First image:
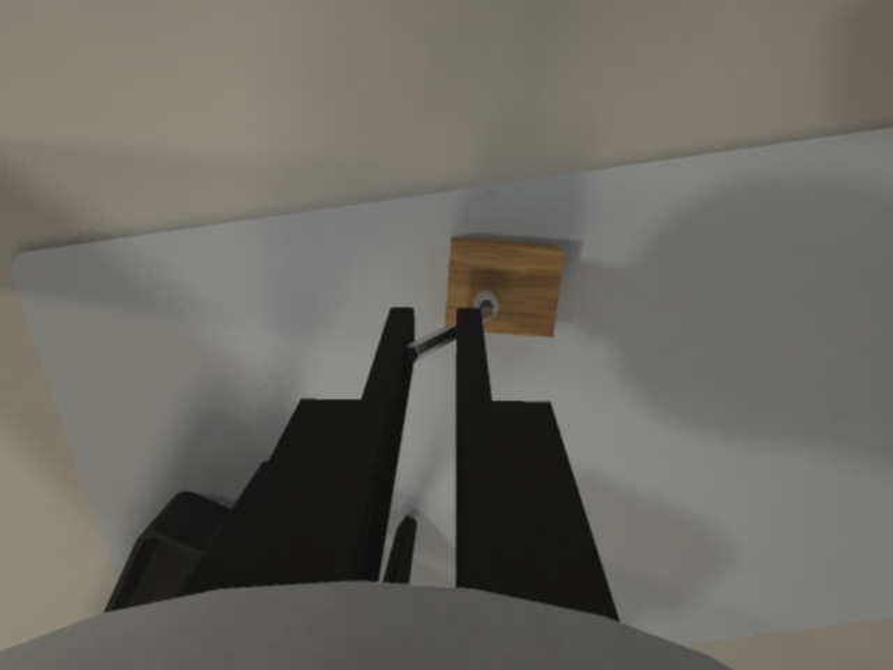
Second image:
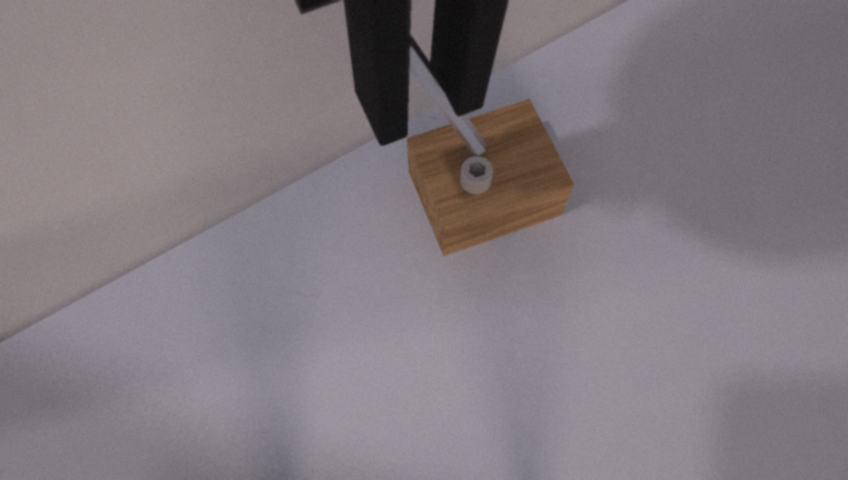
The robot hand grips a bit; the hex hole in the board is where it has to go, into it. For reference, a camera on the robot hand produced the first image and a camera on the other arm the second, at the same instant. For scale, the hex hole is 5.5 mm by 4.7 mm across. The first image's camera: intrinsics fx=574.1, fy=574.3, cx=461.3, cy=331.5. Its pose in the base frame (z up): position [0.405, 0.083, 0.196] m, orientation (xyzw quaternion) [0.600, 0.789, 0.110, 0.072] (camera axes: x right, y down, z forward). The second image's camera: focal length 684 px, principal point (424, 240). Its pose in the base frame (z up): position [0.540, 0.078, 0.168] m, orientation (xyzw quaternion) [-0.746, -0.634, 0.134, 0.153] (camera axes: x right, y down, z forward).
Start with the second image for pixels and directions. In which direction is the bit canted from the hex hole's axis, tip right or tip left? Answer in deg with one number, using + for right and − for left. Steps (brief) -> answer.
Tip at (478, 148)
30 mm back along its center line: (442, 97)
If it were straight, that would be at (487, 81)
The difference has a component of 42.5 px left
At about 4.24 px/mm, that's 42.5 / 4.24 = 10.0 mm
Its tail end leans asin(10.0 / 30) = 19° that way, so its tip points right
Answer: +19

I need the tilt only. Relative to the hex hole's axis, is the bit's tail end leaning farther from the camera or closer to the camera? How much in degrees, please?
closer, 9°

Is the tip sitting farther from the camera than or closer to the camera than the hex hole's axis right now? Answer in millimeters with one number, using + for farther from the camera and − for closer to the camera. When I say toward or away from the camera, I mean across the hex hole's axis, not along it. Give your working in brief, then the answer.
The second image: tip at (478, 148), hex hole at (477, 169)
The first image: tip at (487, 313), hex hole at (486, 306)
Let g be the gap along the axis, d the offset away from the second image's camera, and s the offset to the right in the second image
s ≈ -0.3 mm
In the second image it looks 5.9 mm out along the axis: 0.49 g + 0.87 d = 5.9
In the first image it looks 2.5 mm out along the axis: 0.22 g - 0.64 d + 0.73 s = 2.5
Solving: g = 12.2 mm, d = -0.1 mm
Answer: -0.1

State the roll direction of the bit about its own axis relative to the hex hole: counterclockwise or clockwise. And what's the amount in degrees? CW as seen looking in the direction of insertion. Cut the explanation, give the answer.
counterclockwise, 4°
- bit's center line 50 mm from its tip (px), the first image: (429, 344)
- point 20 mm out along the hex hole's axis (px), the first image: (490, 319)
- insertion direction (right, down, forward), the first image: [-0.02, -0.26, 0.97]
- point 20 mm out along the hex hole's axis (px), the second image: (482, 132)
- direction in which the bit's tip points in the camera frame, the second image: [0.36, 0.28, 0.89]
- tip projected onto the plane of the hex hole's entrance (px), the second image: (476, 169)
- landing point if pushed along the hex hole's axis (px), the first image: (485, 306)
